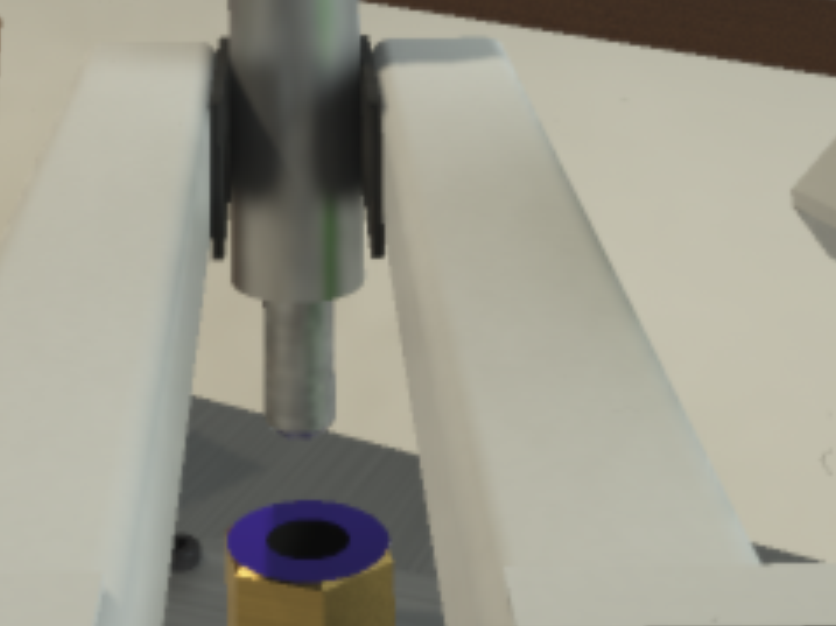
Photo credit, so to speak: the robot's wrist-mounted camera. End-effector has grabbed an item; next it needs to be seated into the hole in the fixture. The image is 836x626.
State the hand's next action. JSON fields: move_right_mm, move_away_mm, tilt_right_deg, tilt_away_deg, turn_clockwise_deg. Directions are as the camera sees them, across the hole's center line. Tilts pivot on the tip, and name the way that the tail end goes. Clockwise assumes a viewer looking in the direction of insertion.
{"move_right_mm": 0.4, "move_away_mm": -3.2, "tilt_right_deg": 0, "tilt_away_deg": 0, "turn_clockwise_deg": 0}
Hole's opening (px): [307, 539]
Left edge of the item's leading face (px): [275, 428]
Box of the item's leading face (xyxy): [275, 418, 325, 439]
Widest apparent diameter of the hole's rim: 84 px
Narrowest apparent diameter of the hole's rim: 42 px
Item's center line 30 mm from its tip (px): [294, 29]
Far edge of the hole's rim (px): [307, 519]
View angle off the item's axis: 68°
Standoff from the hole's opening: 6.6 mm
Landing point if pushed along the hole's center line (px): [301, 518]
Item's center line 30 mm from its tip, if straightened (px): [294, 29]
